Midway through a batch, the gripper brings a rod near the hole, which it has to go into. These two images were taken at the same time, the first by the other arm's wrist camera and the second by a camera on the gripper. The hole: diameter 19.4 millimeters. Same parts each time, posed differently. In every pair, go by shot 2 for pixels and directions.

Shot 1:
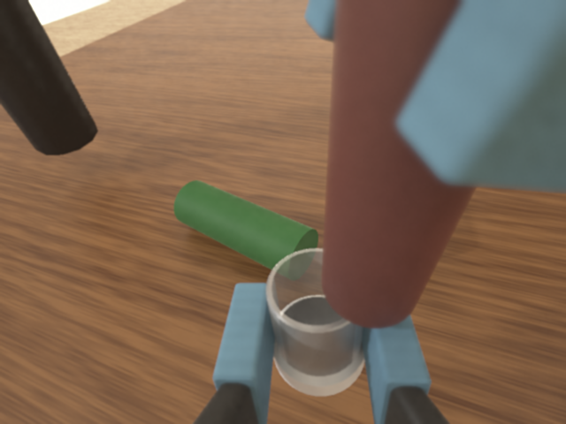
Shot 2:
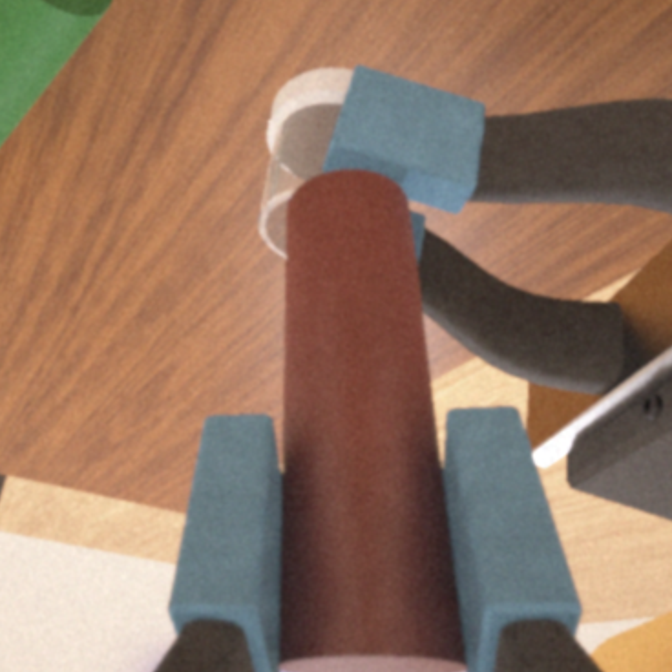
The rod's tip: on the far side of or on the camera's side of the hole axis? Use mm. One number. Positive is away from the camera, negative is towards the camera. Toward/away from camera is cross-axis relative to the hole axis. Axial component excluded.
-10.3

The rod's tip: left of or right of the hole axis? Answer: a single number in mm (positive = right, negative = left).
3.9
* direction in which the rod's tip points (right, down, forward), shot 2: [0.02, -0.80, 0.59]

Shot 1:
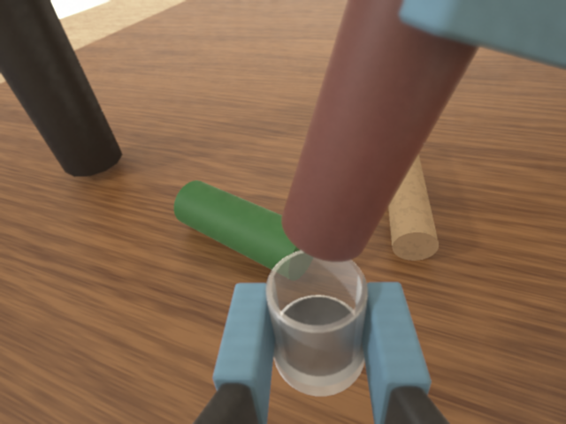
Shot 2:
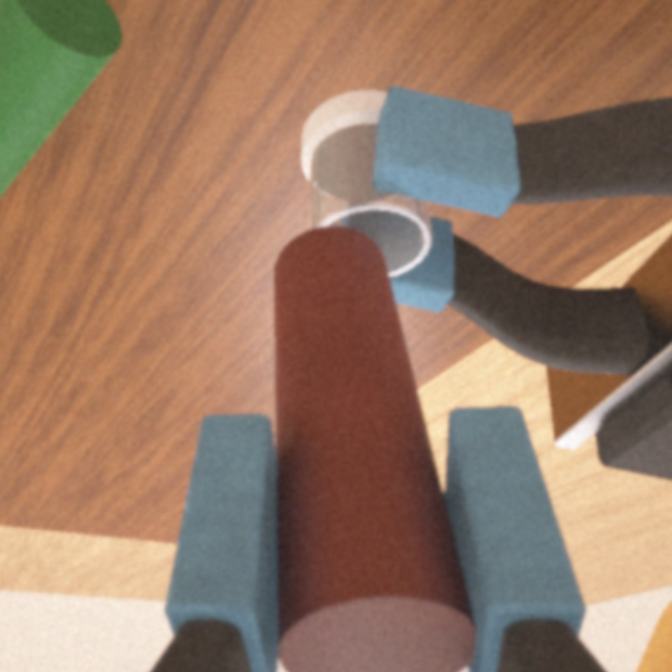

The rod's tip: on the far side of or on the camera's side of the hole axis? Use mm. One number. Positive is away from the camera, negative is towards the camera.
-4.4

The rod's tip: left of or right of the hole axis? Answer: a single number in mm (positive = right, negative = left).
-7.3
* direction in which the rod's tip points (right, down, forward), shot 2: [-0.02, -0.58, 0.82]

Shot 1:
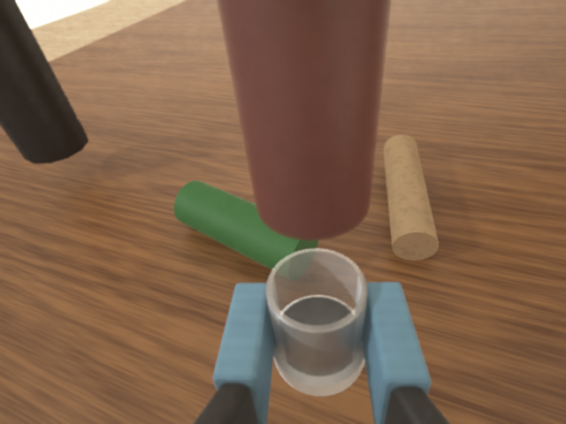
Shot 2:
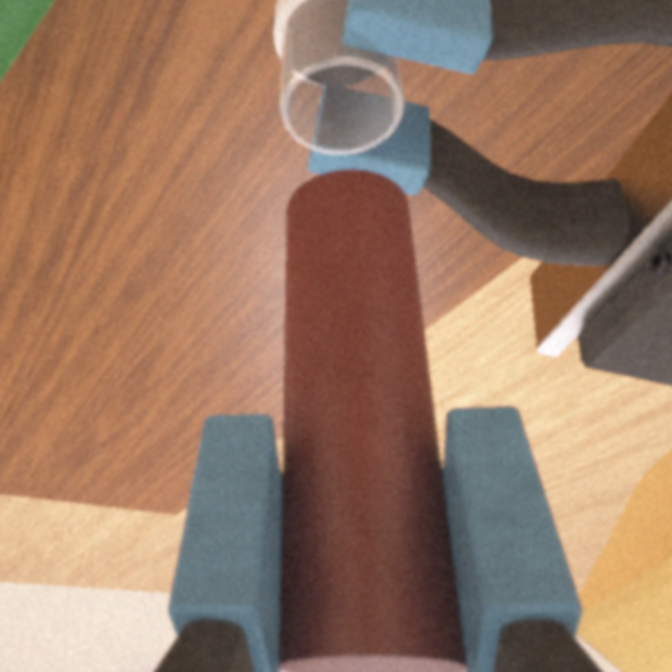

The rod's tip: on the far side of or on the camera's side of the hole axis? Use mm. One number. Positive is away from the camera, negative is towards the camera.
0.0

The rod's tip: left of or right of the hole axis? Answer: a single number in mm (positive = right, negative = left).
0.0
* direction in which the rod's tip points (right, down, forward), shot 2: [0.02, -0.80, 0.59]

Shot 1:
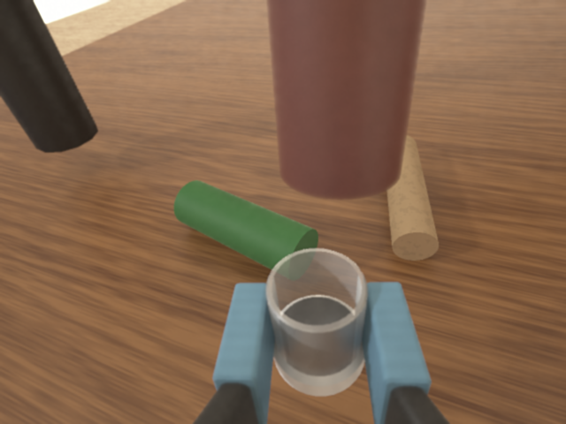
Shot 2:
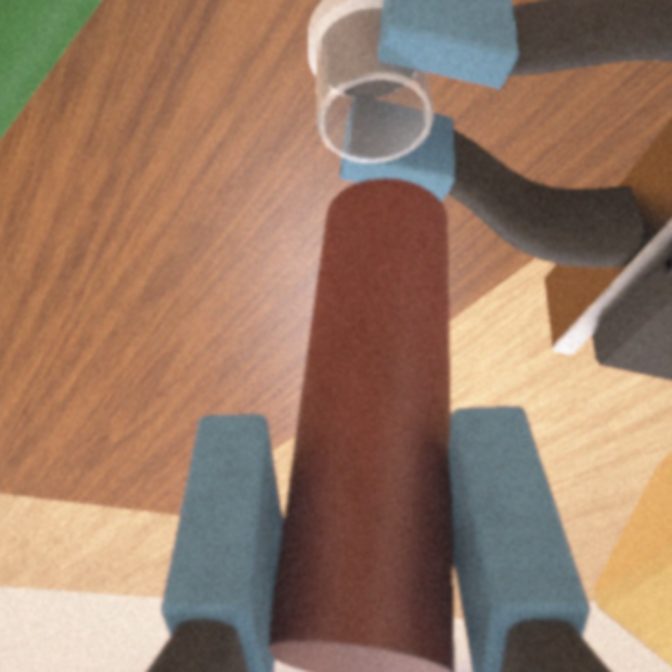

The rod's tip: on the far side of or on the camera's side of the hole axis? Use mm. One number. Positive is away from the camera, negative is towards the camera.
-4.7
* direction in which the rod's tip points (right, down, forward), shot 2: [0.14, -0.77, 0.63]

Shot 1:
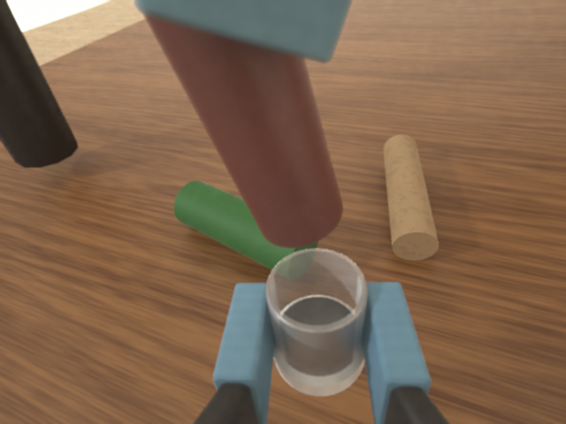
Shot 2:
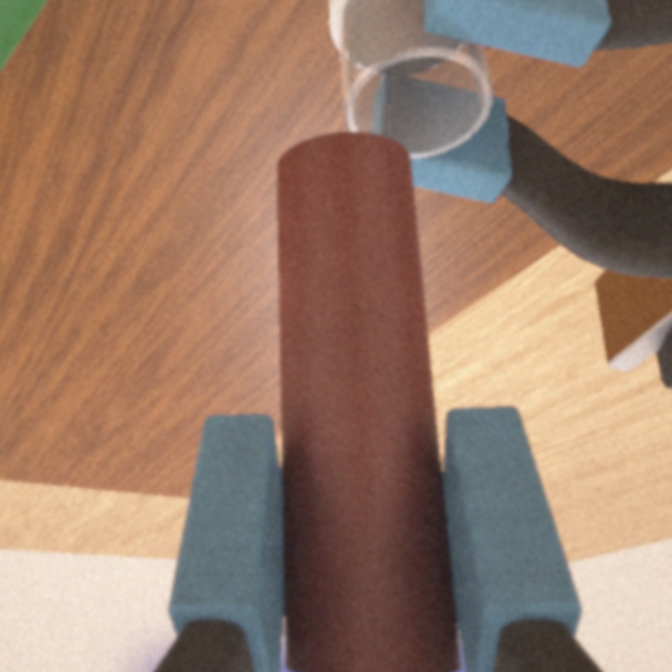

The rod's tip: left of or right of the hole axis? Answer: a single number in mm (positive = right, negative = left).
-11.5
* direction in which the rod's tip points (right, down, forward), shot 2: [-0.02, -0.93, 0.36]
